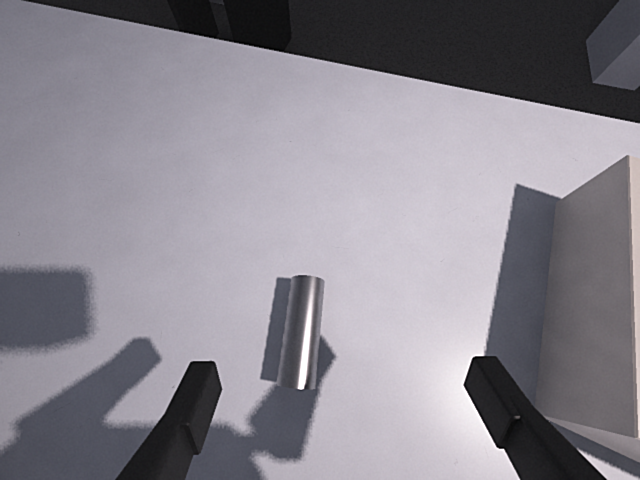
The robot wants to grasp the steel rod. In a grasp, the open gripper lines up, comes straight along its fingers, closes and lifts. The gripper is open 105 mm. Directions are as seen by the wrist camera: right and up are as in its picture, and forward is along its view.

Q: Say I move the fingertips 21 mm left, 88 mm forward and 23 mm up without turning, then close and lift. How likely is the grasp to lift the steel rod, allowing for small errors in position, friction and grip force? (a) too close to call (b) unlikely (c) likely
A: a

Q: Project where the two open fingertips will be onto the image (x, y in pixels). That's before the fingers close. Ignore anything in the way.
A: [235, 285] and [374, 283]
